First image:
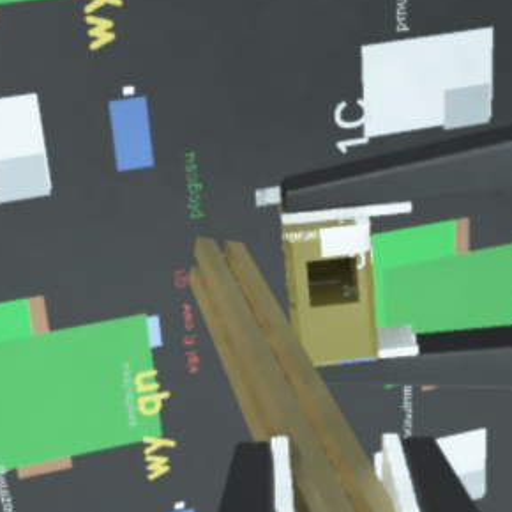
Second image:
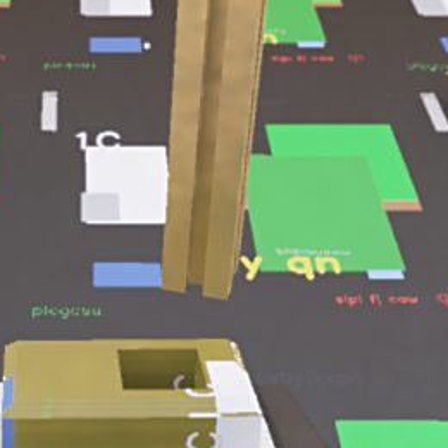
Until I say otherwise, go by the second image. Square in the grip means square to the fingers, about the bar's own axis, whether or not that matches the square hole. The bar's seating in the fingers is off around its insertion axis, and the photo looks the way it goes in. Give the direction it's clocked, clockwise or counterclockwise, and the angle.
clockwise, 14°
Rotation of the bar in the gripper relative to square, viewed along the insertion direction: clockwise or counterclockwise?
Clockwise
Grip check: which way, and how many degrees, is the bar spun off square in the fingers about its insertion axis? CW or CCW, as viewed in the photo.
CW 14°
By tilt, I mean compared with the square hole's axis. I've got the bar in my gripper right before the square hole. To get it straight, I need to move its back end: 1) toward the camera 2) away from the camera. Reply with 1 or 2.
2
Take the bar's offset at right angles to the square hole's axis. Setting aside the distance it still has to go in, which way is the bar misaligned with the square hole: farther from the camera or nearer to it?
Farther
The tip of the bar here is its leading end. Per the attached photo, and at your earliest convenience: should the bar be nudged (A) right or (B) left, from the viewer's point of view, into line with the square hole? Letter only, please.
B
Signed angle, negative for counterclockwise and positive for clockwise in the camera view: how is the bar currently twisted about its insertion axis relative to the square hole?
18°
